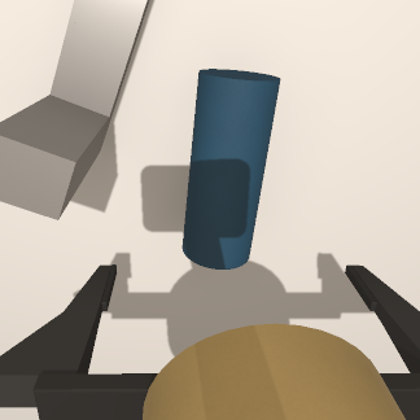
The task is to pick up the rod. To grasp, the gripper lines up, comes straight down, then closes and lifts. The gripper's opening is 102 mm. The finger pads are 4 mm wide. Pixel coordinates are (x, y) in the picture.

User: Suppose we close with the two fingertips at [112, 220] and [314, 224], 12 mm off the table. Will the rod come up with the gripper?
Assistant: Yes.
